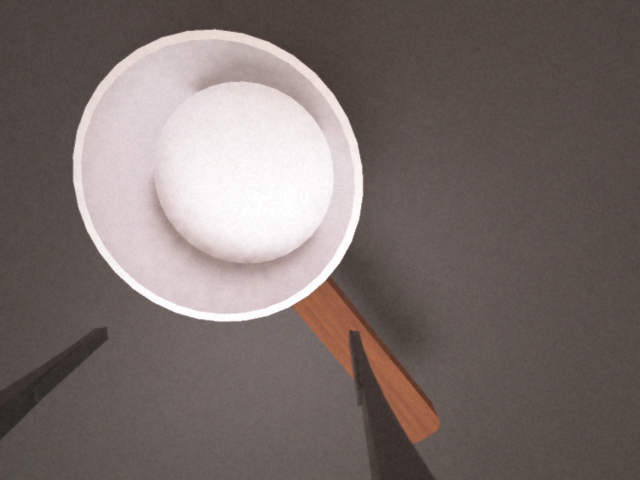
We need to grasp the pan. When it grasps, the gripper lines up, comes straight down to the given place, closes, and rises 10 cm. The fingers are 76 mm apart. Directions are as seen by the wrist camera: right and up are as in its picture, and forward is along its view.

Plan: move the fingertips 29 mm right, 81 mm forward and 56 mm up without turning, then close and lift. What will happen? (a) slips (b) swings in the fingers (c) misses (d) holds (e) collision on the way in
d
